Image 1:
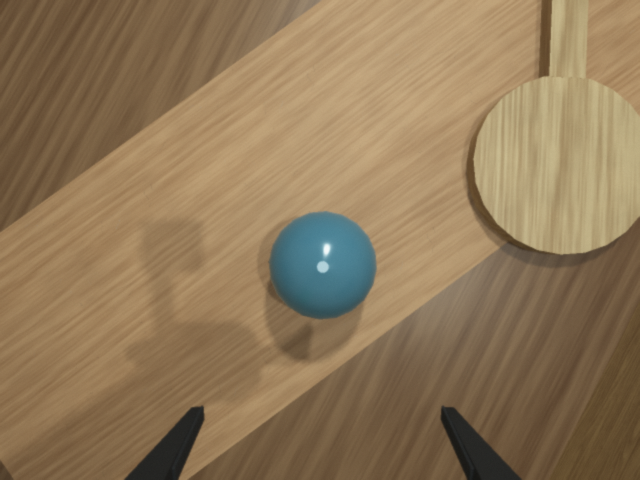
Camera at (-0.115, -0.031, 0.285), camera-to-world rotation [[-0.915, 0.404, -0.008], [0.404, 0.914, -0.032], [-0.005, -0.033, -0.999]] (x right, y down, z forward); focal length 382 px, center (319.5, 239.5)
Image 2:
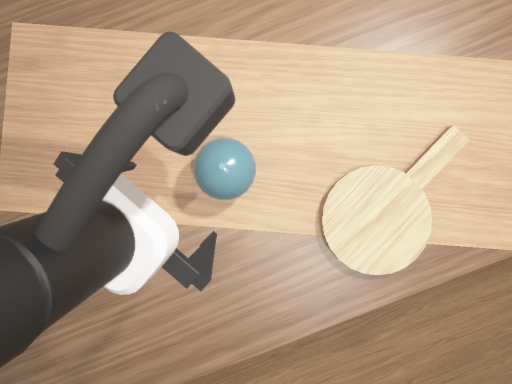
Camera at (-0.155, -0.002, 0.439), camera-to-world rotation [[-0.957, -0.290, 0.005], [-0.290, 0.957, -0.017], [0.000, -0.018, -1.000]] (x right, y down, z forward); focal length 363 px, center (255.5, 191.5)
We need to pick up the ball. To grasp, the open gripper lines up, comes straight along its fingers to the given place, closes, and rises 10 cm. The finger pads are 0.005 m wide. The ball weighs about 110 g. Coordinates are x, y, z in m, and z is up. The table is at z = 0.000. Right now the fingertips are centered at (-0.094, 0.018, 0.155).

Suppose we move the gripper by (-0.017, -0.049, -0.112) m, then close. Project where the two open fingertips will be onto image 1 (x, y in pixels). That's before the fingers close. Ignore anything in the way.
(253, 255) and (378, 255)

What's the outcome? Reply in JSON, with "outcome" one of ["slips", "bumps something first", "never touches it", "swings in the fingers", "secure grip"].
{"outcome": "secure grip"}

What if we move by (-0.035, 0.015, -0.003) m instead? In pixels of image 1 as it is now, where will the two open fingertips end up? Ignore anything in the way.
(317, 408) and (549, 408)

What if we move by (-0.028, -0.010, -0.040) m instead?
(281, 326) and (460, 326)

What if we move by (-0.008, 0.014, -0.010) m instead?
(247, 429) and (468, 429)

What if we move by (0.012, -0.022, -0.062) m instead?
(203, 329) and (362, 329)

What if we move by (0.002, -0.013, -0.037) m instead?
(213, 349) and (396, 349)
